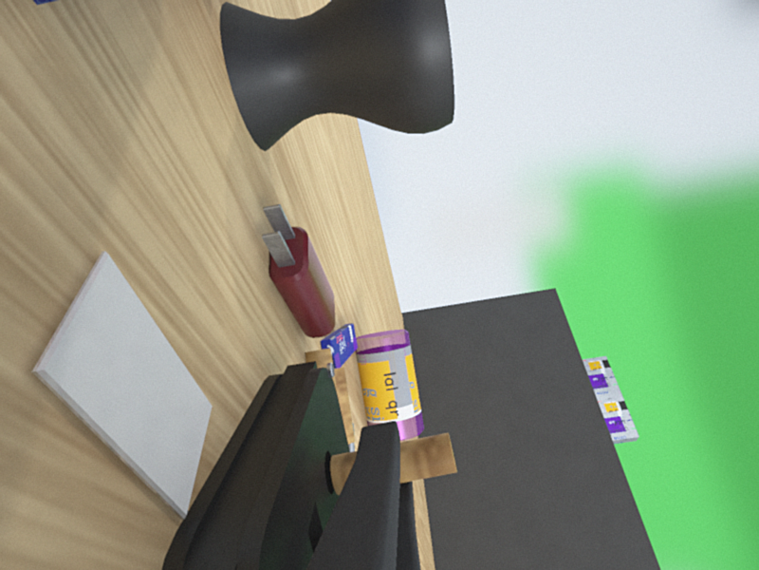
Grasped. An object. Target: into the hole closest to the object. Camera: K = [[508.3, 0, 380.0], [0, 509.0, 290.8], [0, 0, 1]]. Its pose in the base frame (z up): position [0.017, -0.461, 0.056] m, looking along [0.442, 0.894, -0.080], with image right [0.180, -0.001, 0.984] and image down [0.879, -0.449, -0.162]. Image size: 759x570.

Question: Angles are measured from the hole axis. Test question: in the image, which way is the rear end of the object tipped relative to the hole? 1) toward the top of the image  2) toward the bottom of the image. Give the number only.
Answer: 1
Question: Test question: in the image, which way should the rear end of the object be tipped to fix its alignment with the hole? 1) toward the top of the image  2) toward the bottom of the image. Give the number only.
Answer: 2
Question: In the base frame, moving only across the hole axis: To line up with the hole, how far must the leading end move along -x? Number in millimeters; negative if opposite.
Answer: 1.3
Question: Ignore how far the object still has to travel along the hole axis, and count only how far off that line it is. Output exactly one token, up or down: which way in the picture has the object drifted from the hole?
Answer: down
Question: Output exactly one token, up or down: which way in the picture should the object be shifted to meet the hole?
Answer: up
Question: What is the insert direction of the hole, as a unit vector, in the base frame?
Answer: [0.00, 0.00, -1.00]
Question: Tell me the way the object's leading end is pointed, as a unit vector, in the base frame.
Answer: [0.06, -0.02, -1.00]
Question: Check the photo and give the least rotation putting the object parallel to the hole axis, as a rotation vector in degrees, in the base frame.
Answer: [1, 3, 0]
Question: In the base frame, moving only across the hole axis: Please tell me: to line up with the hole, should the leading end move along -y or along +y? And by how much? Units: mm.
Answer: 0.1 mm +y
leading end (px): [336, 474]
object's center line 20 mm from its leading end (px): [399, 462]
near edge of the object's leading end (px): [331, 475]
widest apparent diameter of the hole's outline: 44 px
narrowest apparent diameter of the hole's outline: 9 px
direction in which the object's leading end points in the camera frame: [-0.97, 0.22, 0.09]
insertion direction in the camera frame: [-0.98, 0.16, 0.08]
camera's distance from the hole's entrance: 16.7 cm
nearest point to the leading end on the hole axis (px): [335, 471]
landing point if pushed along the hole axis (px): [330, 475]
